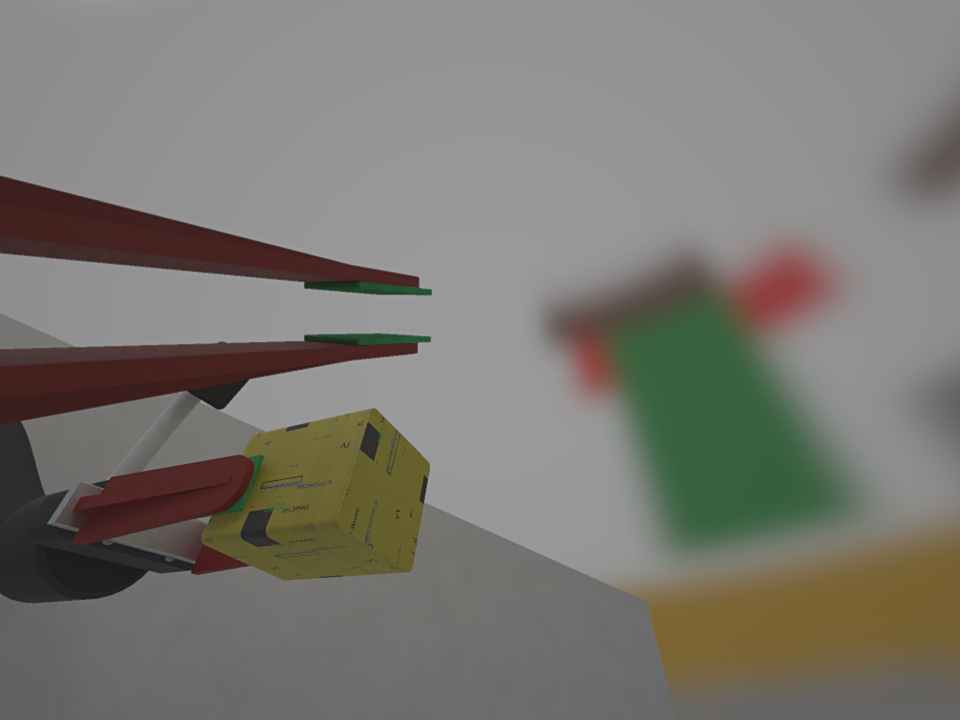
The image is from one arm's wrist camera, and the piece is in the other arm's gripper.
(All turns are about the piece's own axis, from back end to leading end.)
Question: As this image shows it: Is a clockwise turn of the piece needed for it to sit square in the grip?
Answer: no
